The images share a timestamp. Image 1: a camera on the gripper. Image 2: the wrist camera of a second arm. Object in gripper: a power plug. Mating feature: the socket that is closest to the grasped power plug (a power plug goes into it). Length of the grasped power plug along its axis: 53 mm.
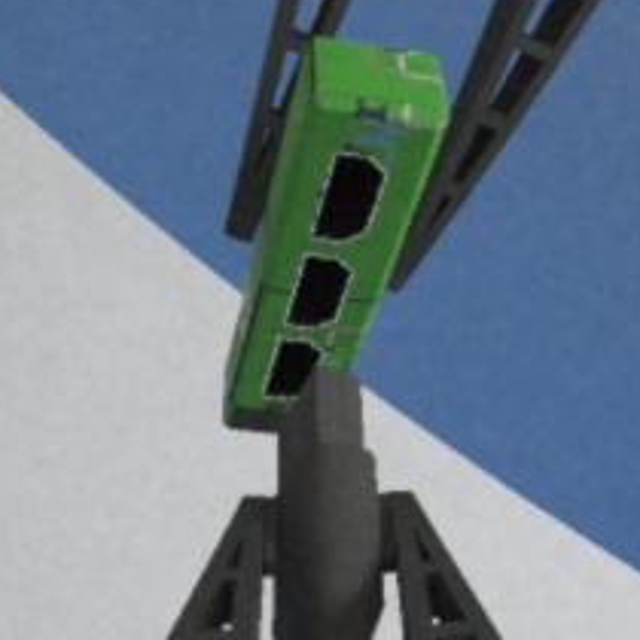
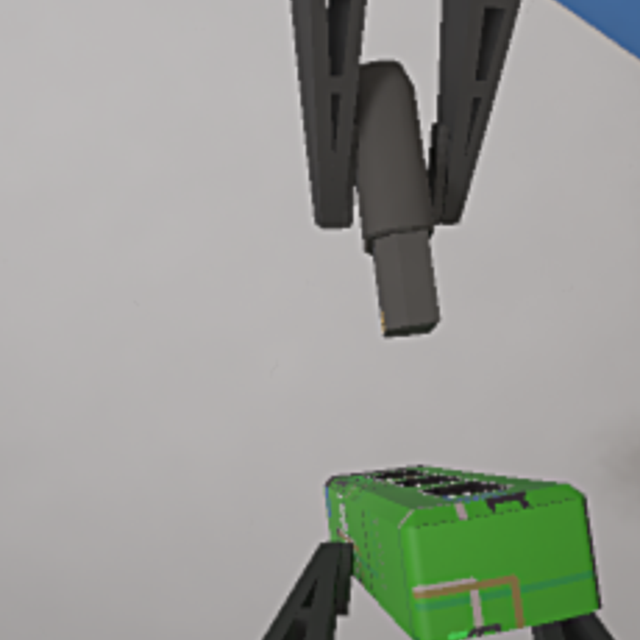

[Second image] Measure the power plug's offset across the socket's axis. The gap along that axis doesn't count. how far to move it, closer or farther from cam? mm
farther, 1.8 mm
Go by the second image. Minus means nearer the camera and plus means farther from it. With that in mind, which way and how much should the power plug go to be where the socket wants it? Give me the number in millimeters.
+1.8 mm
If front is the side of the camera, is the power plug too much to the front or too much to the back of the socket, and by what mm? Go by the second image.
Too much to the front, 1.8 mm.
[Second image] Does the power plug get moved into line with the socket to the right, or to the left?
left
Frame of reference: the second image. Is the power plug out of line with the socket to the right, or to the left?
right
